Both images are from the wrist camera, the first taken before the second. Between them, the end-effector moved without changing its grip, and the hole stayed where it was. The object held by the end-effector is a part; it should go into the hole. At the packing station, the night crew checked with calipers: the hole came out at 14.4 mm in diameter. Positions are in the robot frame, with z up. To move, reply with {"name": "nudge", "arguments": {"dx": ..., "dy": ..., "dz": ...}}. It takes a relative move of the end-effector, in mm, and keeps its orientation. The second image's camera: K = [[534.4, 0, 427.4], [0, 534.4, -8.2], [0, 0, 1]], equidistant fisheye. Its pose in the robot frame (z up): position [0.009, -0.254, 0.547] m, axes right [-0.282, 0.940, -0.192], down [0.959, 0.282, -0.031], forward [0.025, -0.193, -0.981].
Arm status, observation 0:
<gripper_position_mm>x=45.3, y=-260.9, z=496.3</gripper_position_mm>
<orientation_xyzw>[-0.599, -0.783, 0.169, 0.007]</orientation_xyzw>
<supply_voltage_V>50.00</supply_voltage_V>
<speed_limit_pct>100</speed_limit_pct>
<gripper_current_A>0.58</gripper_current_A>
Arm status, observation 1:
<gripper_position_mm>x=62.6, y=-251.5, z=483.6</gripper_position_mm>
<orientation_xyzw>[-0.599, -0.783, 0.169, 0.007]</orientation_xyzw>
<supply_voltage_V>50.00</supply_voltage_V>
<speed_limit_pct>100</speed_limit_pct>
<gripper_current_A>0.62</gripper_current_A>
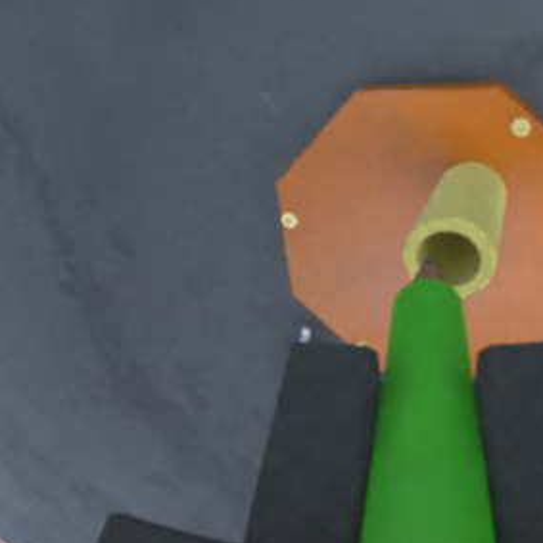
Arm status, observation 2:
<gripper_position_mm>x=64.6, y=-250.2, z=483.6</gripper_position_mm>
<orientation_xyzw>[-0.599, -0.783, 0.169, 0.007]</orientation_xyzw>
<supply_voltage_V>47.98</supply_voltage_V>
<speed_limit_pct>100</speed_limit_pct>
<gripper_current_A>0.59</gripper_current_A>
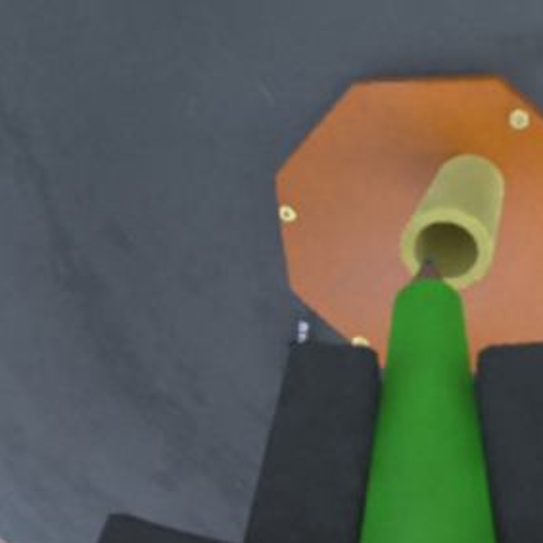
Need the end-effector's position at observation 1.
x=62.6, y=-251.5, z=483.6
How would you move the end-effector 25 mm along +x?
{"name": "nudge", "arguments": {"dx": 25.0, "dy": 0.0, "dz": 0.0}}
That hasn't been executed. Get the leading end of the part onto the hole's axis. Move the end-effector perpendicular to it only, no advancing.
{"name": "nudge", "arguments": {"dx": -3.9, "dy": 2.8, "dz": 0.0}}
